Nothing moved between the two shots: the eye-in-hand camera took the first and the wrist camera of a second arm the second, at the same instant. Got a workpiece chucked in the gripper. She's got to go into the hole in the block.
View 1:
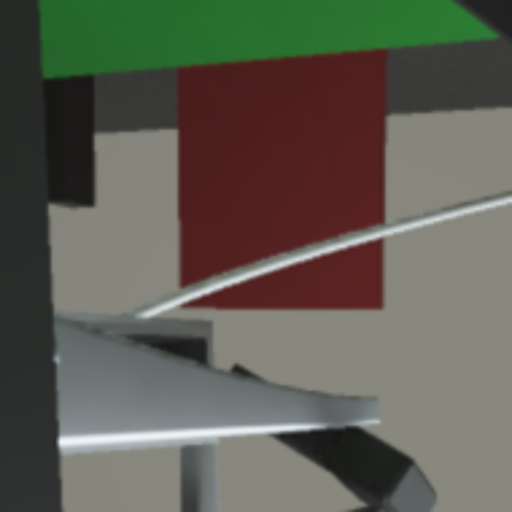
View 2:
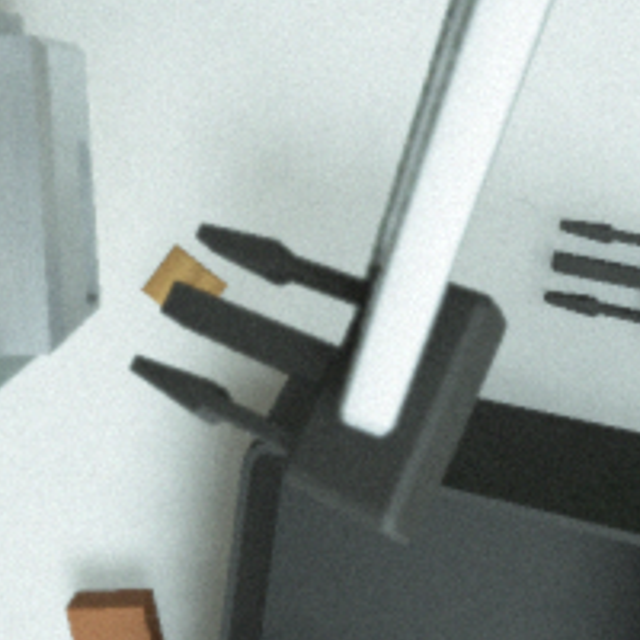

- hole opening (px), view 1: (155, 352)
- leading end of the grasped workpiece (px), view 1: (247, 397)
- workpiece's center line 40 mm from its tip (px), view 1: (399, 490)
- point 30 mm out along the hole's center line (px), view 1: (246, 339)
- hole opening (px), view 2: (87, 219)
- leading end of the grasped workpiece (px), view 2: (176, 302)
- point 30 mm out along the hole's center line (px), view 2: (272, 212)
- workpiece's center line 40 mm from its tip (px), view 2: (423, 409)
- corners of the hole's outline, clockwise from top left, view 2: (76, 134), (87, 133), (98, 300), (87, 308)
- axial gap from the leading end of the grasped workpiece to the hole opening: 15.6 mm
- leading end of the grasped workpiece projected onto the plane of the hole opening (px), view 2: (76, 303)
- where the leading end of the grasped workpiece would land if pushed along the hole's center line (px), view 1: (202, 400)
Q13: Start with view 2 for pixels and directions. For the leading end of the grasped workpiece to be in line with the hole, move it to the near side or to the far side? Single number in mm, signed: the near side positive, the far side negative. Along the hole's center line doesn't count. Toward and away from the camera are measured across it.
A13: -8.9
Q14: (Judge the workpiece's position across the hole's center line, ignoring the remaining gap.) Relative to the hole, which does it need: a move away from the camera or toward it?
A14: away
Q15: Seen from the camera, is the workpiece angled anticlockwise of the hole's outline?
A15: No
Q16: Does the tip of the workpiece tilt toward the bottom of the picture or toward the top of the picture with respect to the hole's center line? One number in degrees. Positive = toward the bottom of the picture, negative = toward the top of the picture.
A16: -18
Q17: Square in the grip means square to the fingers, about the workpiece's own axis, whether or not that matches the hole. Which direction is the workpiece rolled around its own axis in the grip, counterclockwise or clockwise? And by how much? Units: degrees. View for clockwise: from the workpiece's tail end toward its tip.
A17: clockwise, 22°
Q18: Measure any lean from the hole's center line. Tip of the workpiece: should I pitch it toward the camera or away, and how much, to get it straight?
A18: Toward, 30°
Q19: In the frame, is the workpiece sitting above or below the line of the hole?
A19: Below
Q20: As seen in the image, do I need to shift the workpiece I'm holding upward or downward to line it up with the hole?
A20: upward
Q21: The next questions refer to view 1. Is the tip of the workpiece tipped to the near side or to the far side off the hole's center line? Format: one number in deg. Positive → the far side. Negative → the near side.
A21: -14
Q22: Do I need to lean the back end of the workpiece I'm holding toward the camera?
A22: Yes.
